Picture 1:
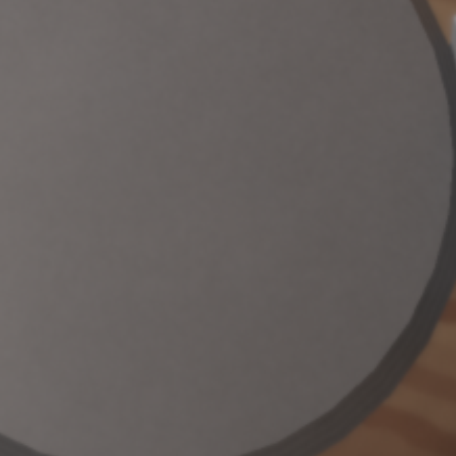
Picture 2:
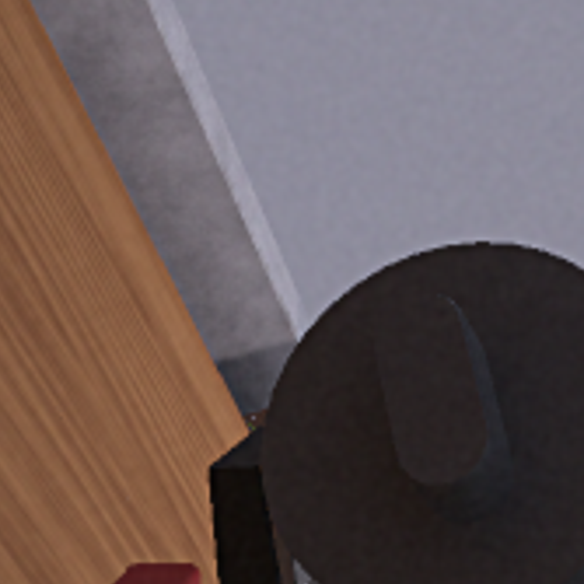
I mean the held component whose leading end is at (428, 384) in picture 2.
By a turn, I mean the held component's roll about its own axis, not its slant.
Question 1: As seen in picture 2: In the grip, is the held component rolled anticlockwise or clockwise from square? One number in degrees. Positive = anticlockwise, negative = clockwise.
+15

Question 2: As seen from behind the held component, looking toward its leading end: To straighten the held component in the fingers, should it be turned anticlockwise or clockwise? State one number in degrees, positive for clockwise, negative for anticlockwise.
-15

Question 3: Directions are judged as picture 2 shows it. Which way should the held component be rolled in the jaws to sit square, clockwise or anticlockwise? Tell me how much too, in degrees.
Clockwise, 15°

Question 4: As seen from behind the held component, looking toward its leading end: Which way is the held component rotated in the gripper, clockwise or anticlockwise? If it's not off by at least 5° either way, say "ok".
Clockwise
